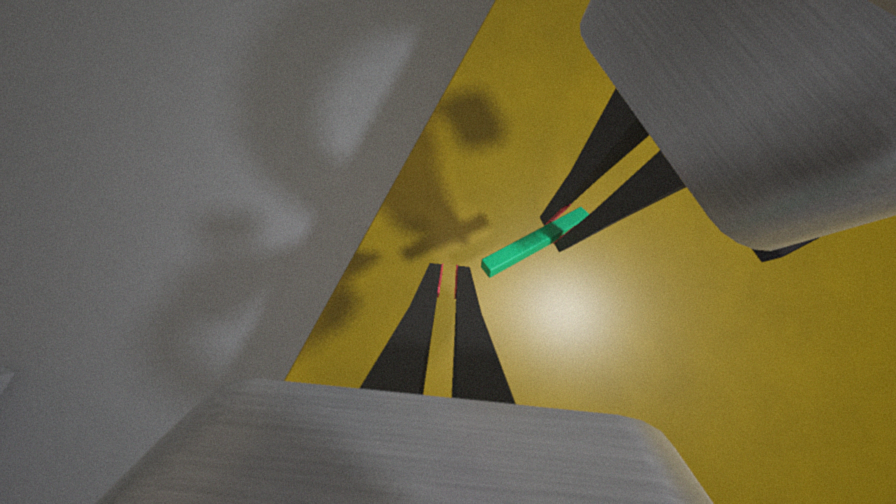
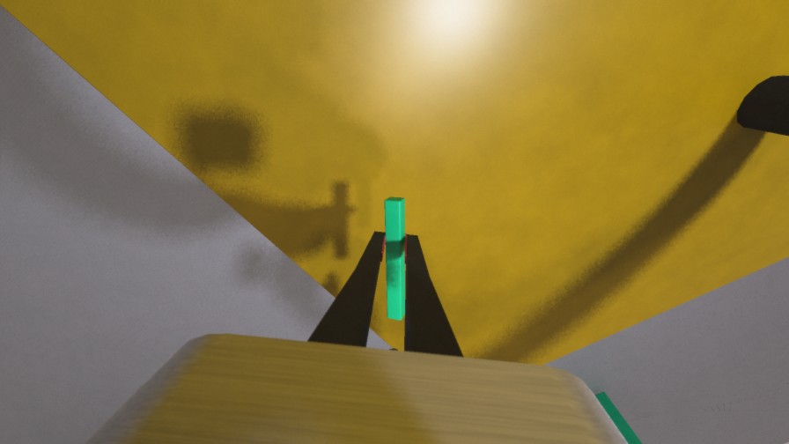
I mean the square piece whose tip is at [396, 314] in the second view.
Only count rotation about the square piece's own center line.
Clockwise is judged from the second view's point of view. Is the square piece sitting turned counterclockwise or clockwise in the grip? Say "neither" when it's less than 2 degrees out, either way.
Clockwise

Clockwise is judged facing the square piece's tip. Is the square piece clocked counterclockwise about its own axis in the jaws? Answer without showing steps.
Yes

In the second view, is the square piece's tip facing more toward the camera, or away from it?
Away
